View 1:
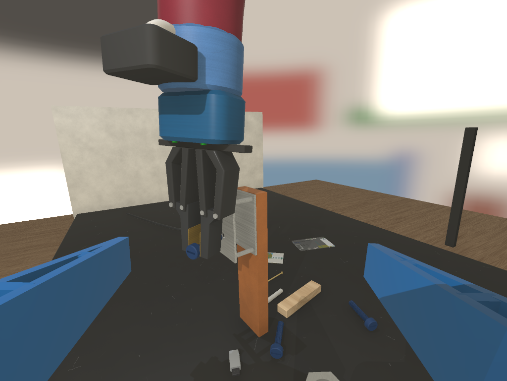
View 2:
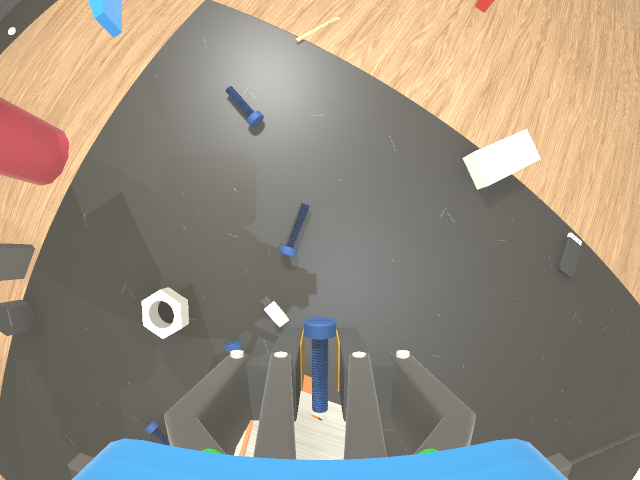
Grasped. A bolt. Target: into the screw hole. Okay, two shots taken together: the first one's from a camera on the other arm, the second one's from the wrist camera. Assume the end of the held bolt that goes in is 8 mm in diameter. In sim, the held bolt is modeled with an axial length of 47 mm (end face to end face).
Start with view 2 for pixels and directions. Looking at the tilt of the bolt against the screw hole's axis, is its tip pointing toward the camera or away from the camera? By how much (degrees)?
9° away
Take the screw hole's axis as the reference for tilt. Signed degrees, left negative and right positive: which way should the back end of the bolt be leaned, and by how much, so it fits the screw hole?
+23°
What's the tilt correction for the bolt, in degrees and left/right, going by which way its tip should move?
23° left
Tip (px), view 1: (219, 236)
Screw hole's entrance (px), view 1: (222, 235)
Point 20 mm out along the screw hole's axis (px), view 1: (206, 240)
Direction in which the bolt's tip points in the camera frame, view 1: [0.49, -0.18, 0.85]
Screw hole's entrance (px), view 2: (317, 415)
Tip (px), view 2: (319, 409)
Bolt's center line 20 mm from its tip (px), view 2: (319, 373)
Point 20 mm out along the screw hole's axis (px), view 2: (334, 382)
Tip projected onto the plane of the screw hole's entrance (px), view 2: (317, 415)
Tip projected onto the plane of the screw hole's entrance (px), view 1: (222, 235)
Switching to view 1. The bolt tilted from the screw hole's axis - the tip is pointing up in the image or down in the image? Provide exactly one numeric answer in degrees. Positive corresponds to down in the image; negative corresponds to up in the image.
-9
